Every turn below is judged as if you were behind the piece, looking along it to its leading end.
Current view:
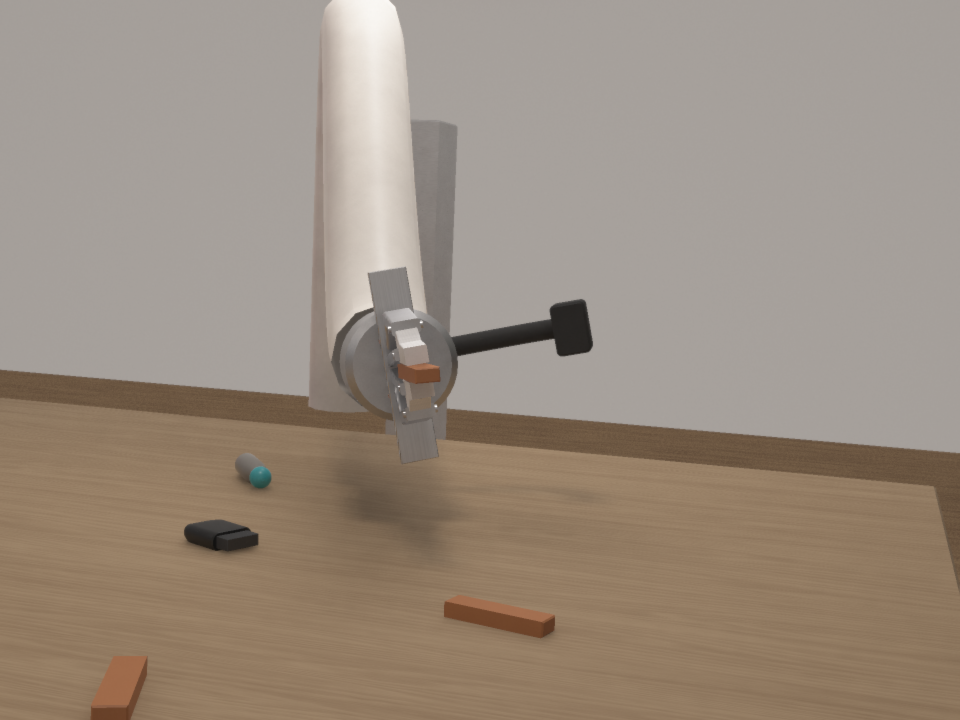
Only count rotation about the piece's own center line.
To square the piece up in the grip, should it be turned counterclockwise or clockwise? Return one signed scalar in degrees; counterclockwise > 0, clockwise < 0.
-6
